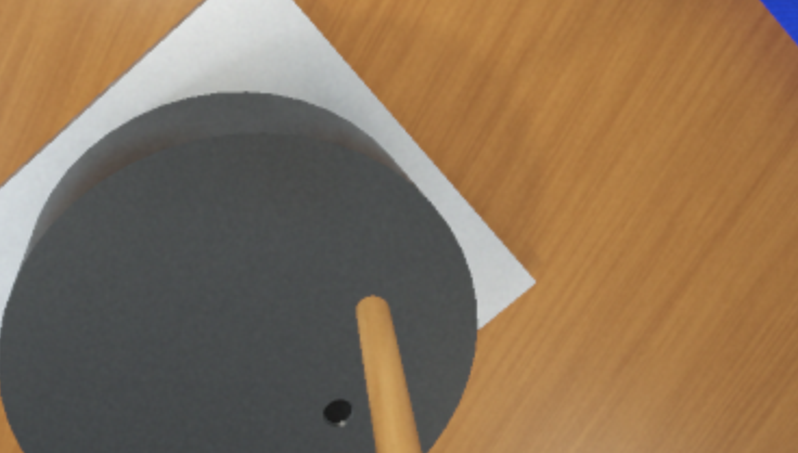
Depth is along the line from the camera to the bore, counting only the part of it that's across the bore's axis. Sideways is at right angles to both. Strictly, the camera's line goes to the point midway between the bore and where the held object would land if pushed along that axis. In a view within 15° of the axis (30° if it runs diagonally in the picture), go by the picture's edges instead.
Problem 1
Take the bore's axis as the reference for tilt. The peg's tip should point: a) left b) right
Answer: a

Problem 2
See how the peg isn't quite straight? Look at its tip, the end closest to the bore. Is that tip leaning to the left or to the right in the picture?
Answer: Right

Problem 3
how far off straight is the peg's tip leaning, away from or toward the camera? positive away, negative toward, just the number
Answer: +3.8°

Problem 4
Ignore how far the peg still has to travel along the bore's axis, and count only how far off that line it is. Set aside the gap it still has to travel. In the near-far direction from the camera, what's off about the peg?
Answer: It's too near the camera.

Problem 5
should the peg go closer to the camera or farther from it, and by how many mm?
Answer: farther from the camera, 35.2 mm

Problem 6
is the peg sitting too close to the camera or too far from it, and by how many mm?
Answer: too close to the camera, 35.2 mm

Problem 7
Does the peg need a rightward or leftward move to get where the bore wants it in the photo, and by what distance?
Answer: Leftward, 12.5 mm

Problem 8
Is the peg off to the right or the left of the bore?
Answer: It's off to the right.

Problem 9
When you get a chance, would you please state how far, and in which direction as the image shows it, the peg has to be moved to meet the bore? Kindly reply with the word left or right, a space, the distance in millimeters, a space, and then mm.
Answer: left 12.5 mm
